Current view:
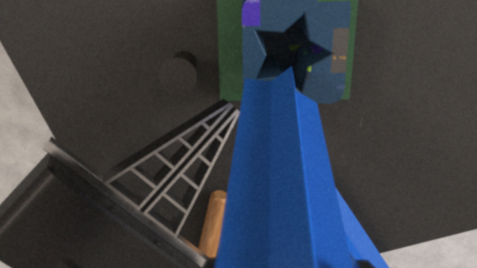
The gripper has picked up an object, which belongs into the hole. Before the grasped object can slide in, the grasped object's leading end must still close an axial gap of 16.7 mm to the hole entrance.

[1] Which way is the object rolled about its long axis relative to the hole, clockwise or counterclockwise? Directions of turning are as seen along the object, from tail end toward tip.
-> clockwise
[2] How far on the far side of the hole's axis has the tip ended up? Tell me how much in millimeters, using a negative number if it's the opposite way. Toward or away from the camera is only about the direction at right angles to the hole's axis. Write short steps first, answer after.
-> Tip at (276, 101), hole at (289, 55)
Gap along the axis ≈ 16.7 mm
Pushed straight in, it lands at (274, 91)
Its miss has a component of 30.3 px away from the camera
Scale that way ≈ 1.75 px/mm
Offset = 30.3 / 1.75 = 17.3 mm
=> 17.3
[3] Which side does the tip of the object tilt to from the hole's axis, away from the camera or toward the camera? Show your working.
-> Tip at (276, 101)
50 mm back along its center line: (277, 148)
If it were straight, that would be at (284, 141)
The difference has a component of 5.2 px away from the camera
At about 2.14 px/mm, that's 5.2 / 2.14 = 2.4 mm
Its tail end leans asin(2.4 / 50) = 3° that way, so its tip points toward the camera
=> toward
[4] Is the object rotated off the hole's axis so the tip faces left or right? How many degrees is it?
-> right, 4°
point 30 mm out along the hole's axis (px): (295, 70)
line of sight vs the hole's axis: 15°
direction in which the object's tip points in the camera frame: [0.12, -0.46, 0.88]
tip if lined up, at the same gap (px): (292, 62)
